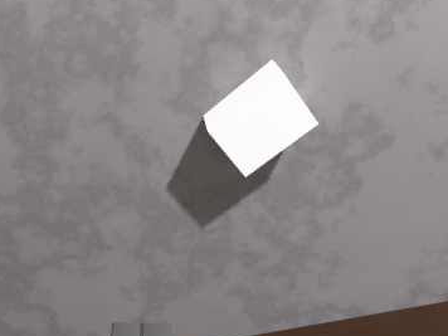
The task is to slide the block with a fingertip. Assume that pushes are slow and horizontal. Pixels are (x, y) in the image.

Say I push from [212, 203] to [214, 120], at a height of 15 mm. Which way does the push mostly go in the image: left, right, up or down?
up

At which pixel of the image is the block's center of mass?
[258, 119]

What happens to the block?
It slides, and turns clockwise by about 25° (seen from above).
